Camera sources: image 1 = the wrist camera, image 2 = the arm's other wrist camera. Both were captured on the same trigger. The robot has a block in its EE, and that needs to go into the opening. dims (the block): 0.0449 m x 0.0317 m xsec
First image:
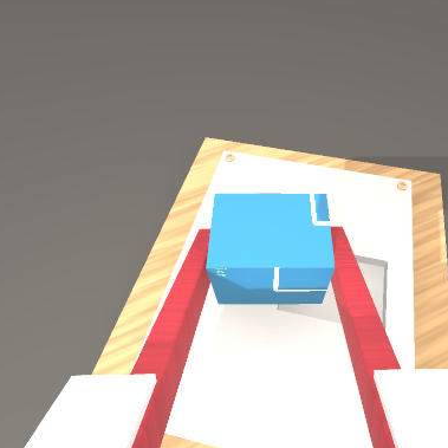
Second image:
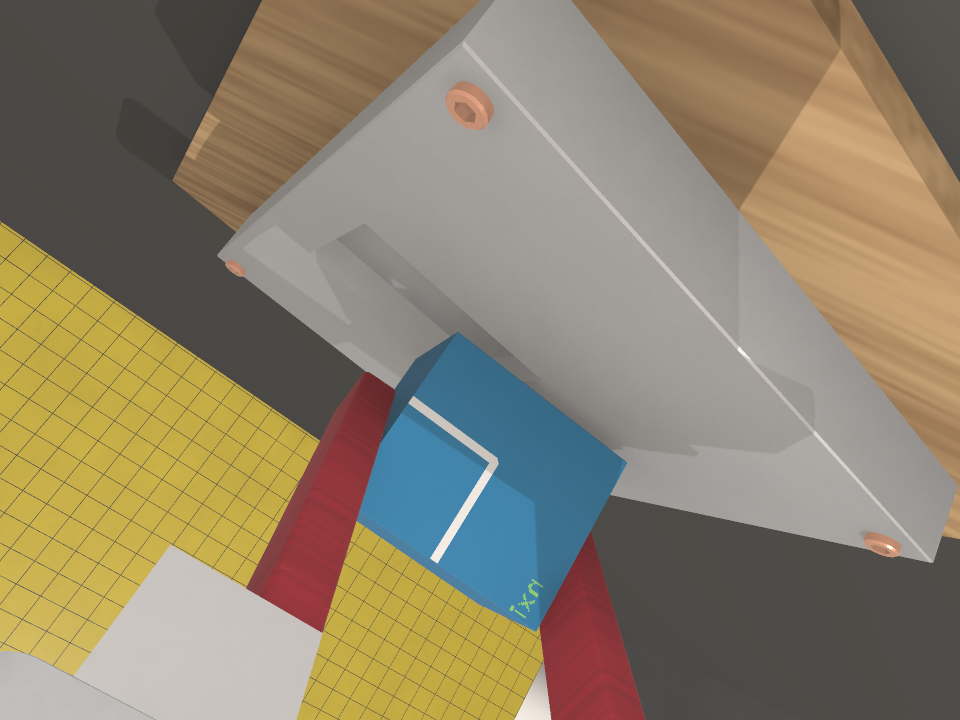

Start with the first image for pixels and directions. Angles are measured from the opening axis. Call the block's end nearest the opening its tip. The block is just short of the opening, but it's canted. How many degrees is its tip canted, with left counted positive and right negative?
+2°

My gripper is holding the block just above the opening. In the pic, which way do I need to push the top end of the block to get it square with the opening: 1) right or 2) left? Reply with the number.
2

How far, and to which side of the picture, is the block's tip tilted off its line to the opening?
2° to the left

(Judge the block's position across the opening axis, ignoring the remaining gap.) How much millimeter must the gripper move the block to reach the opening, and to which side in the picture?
30.0 mm to the right

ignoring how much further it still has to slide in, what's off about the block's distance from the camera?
it's too far

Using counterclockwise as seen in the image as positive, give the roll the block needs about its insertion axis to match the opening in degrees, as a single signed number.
-13

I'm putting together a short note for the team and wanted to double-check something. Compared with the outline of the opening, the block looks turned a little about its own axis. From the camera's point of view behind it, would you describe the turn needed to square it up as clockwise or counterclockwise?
Clockwise

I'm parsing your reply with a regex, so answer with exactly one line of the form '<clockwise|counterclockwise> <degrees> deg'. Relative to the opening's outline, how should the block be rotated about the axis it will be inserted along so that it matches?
clockwise 13 deg
